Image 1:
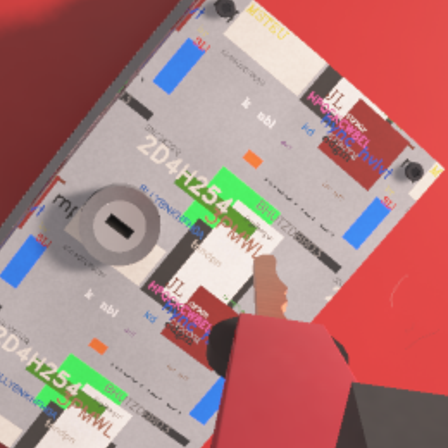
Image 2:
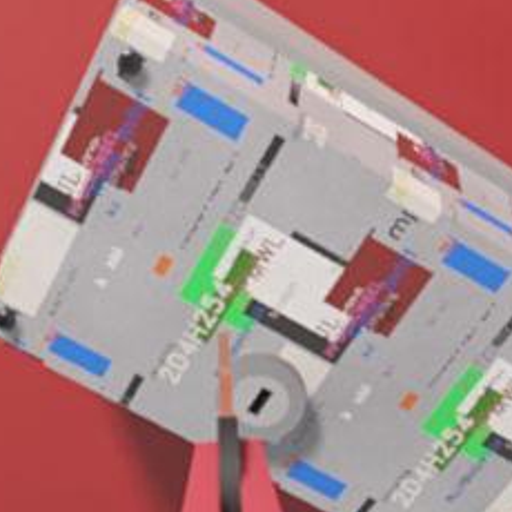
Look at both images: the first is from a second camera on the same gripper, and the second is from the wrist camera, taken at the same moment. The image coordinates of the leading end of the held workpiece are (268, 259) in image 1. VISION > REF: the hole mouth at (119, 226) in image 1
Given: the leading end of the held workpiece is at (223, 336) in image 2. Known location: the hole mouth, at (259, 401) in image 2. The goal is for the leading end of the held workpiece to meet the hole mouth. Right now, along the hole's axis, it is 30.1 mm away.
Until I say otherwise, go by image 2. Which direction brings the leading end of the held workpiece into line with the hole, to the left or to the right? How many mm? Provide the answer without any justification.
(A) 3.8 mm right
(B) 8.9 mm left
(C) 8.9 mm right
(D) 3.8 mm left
C
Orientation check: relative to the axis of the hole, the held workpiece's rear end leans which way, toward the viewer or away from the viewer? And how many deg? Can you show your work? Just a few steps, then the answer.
Tip at (223, 336)
30 mm back along its center line: (228, 439)
If it were straight, that would be at (204, 426)
The difference has a component of 10.0 px away from the viewer
At about 5.58 px/mm, that's 10.0 / 5.58 = 1.8 mm
Its rear end leans asin(1.8 / 30) = 3° that way, so its tip points toward the viewer
Answer: away, 3 degrees
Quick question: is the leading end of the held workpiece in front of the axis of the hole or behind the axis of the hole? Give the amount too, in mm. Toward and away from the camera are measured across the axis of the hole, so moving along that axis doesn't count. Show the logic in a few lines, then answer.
Image 2: tip at (223, 336), hole at (259, 401)
Image 1: tip at (268, 259), hole at (119, 226)
Let g be the gap along the axis, d the offset away from image 2's camera, and s the offset to the right in image 2
s ≈ -8.9 mm
In image 2 it looks -10.1 mm out along the axis: 0.5 g + 0.87 d + 0.03 s = -10.1
In image 1 it looks 30.0 mm across the axis (right is positive): -0.98 d - 0.22 s = 30.0
Solving: g = 30.1 mm, d = -28.6 mm
Answer: in front, 28.6 mm
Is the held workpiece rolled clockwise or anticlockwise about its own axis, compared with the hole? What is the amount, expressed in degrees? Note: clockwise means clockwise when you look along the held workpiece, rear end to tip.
anticlockwise, 31 degrees
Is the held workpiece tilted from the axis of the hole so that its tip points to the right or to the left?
left
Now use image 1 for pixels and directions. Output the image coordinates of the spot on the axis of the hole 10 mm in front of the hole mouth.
(118, 236)
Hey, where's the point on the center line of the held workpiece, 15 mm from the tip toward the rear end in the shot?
(270, 286)
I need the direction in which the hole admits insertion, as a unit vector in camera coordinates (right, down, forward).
[-0.12, -0.37, 0.92]
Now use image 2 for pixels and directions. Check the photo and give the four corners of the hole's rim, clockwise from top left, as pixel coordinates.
(262, 386), (273, 392), (257, 416), (246, 410)
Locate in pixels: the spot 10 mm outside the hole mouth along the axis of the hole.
(256, 426)
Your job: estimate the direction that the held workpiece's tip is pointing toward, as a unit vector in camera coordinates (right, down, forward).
[-0.01, -0.65, 0.76]
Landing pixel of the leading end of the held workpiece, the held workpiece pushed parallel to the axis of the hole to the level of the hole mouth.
(238, 266)
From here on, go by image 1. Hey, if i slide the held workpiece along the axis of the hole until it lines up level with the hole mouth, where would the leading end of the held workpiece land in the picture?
(250, 227)
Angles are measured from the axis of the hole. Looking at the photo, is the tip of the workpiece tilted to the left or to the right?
To the right.
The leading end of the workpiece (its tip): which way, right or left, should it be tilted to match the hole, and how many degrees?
Left, 6°
